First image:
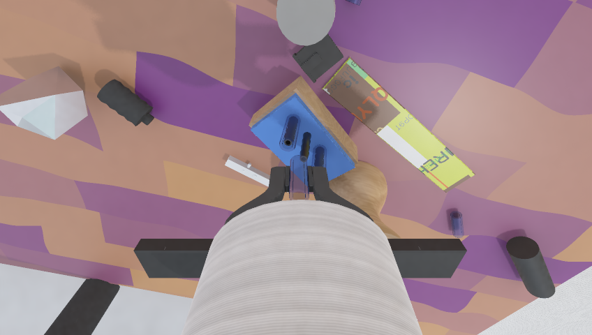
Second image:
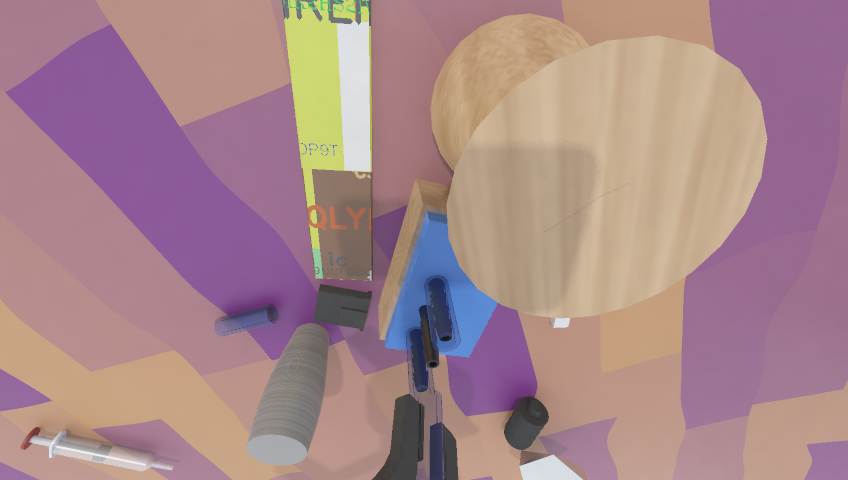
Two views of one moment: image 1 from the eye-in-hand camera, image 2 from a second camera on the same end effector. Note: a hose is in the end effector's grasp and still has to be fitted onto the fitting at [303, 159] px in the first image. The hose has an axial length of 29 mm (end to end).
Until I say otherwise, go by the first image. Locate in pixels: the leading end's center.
(298, 161)
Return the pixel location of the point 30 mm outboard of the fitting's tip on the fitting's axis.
(298, 193)
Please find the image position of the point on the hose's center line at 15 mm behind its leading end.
(298, 178)
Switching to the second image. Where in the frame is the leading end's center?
(427, 396)
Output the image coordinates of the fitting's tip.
(432, 364)
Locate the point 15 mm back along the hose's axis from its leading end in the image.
(427, 439)
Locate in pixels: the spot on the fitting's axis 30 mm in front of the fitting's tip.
(444, 451)
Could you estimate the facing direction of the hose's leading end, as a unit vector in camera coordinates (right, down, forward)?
[0.02, -0.52, 0.85]
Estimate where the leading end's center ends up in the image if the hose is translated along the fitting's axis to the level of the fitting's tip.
(425, 372)
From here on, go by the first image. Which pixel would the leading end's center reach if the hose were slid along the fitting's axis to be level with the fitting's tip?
(300, 152)
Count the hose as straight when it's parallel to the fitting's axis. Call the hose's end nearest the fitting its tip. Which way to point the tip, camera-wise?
Toward the camera.
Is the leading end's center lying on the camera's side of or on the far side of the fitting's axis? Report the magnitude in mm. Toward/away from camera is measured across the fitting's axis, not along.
5 mm to the camera's side
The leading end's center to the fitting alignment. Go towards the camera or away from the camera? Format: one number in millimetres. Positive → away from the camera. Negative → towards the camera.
5
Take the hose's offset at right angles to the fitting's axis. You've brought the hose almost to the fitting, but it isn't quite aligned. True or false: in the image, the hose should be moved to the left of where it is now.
False
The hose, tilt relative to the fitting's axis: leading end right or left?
left
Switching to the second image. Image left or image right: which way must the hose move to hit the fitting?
Image right
